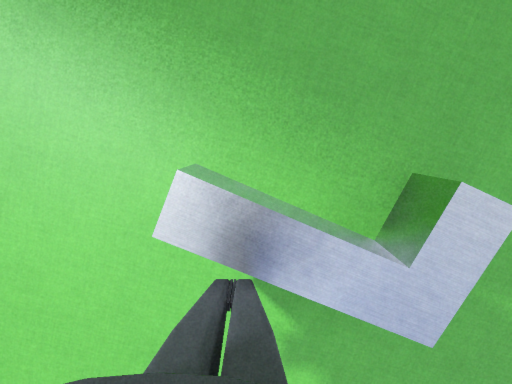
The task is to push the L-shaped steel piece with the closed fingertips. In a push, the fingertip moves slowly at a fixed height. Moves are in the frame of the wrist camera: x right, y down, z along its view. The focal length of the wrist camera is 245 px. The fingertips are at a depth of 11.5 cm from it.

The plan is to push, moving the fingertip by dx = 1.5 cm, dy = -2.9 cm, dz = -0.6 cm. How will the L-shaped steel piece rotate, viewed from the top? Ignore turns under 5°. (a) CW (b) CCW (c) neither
a

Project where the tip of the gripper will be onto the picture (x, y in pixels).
[265, 222]

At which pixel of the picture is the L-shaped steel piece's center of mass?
[337, 245]

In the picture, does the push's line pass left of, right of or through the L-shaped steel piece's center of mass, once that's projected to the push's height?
Left of it

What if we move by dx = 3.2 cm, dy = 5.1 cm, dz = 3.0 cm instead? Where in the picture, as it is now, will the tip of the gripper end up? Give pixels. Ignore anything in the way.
[292, 349]

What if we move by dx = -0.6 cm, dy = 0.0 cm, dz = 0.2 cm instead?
[220, 281]

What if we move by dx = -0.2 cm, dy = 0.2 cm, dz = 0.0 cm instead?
[229, 288]
